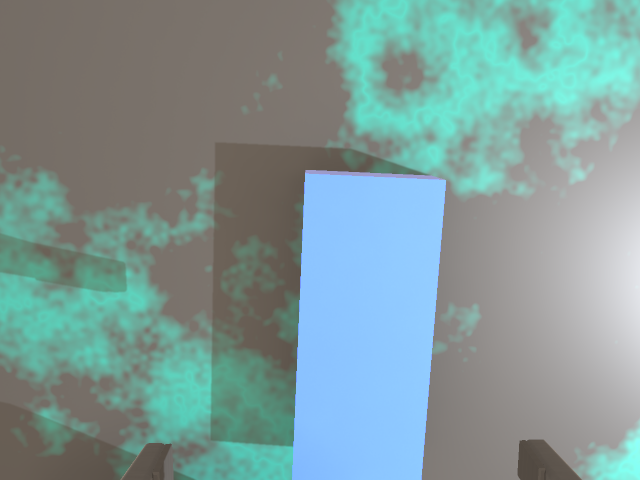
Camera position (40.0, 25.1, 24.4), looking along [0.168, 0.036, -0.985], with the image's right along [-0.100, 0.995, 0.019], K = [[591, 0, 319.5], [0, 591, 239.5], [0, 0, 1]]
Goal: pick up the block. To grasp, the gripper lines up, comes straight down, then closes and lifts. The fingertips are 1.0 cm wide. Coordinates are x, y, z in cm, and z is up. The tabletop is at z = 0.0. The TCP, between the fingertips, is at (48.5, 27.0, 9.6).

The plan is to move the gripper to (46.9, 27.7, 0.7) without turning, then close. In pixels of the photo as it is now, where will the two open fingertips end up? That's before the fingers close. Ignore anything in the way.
(242, 311) and (467, 310)

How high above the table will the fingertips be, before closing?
0.7 cm

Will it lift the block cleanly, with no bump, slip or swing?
Yes

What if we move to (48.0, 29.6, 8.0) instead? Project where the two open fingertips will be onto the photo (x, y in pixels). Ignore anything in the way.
(274, 424) and (588, 421)

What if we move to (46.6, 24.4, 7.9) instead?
(101, 364) and (422, 361)

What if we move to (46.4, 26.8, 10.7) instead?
(159, 405) and (539, 402)

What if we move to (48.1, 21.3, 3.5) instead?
(55, 349) and (310, 347)
